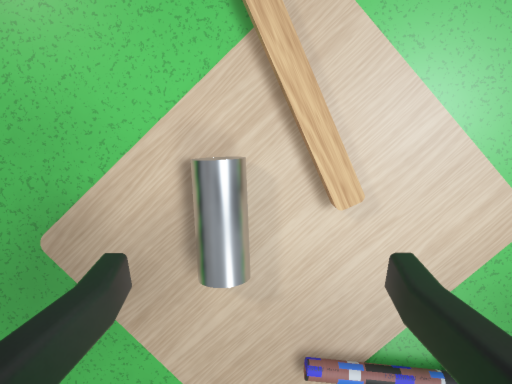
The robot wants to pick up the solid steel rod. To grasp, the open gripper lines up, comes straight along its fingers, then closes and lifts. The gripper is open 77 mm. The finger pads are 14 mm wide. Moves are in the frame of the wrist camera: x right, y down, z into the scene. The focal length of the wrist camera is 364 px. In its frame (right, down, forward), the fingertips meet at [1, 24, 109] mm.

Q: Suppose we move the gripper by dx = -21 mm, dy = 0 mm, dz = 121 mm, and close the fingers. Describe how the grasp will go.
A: It slips out of the fingers as they lift.
